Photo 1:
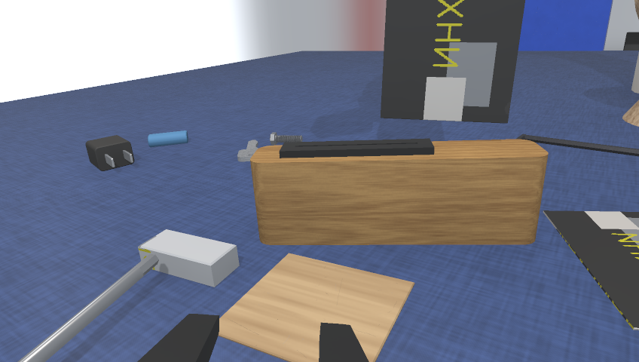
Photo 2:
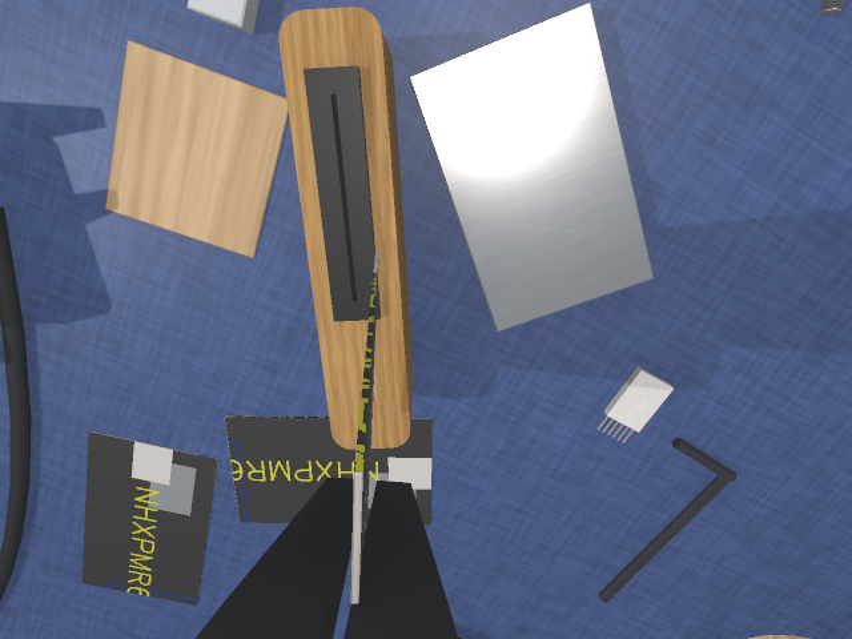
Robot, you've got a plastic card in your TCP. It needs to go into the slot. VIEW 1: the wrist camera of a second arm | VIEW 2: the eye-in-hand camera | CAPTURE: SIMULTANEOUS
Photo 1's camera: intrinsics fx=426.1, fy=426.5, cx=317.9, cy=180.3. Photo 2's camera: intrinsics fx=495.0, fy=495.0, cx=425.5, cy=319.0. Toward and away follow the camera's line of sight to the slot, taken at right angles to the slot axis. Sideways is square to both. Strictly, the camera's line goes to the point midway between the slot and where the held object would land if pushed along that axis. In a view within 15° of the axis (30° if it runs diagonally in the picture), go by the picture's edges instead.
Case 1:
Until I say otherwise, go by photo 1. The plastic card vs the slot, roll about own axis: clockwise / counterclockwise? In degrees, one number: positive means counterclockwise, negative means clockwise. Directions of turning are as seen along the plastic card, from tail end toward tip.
-7
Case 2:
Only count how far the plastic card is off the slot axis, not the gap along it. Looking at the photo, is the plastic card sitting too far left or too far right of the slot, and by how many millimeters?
Too far right, 37.5 mm
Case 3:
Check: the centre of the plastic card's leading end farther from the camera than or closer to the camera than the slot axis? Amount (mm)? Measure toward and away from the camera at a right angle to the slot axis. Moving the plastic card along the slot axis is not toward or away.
Farther, 8.6 mm
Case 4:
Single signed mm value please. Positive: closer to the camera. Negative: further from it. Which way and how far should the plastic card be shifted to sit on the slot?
8.6
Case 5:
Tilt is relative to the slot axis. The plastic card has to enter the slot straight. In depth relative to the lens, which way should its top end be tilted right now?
Toward the lens
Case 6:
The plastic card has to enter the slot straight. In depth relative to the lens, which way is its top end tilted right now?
Away from the lens
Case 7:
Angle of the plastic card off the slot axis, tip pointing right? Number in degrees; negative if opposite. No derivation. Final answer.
-3
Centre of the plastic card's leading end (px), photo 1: (442, 120)
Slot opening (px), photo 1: (355, 144)
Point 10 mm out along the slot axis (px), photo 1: (355, 122)
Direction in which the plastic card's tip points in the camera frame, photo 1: [-0.01, 0.95, 0.31]
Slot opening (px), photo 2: (344, 204)
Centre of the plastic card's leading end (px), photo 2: (373, 346)
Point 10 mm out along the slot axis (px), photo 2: (338, 208)
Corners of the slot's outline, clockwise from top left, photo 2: (331, 98), (336, 98), (356, 297), (352, 297)
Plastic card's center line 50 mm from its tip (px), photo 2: (366, 461)
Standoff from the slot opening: 8.4 mm
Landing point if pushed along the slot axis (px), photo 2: (376, 335)
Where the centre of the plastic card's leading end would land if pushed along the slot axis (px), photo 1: (441, 139)
